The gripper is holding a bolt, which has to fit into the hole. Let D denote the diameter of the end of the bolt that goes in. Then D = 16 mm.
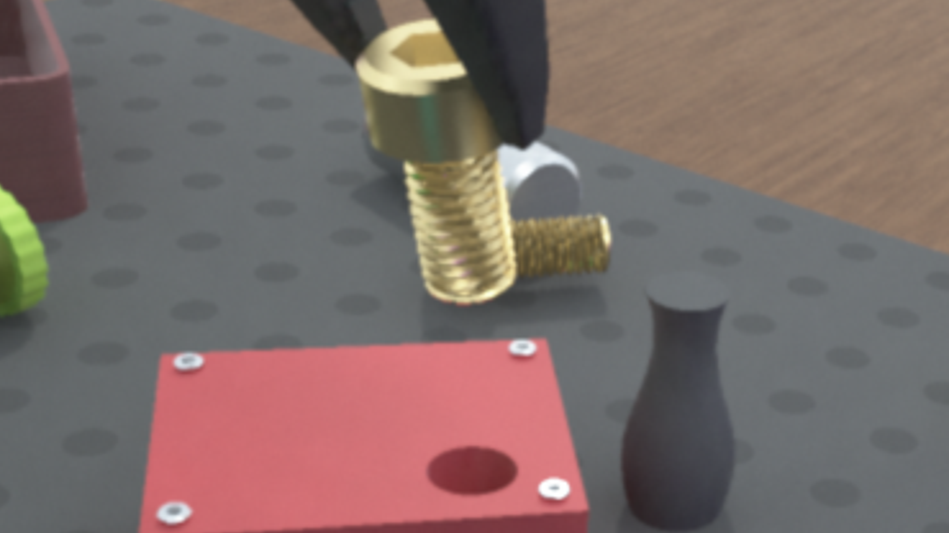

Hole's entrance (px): (472, 470)
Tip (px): (470, 280)
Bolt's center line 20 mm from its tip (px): (454, 179)
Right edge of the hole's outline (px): (518, 469)
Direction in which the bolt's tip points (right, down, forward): [0.02, 0.78, 0.62]
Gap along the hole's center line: 0.0395 m
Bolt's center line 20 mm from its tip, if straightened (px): (469, 173)
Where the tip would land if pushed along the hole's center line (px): (473, 470)
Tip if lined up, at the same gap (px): (469, 280)
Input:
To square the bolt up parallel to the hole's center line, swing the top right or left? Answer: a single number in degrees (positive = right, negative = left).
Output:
7
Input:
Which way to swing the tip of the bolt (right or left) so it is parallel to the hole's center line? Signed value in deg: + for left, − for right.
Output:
7
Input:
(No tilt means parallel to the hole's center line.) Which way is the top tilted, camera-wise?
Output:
Toward the camera.
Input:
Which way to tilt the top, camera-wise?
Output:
Away from the camera.
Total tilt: 9°
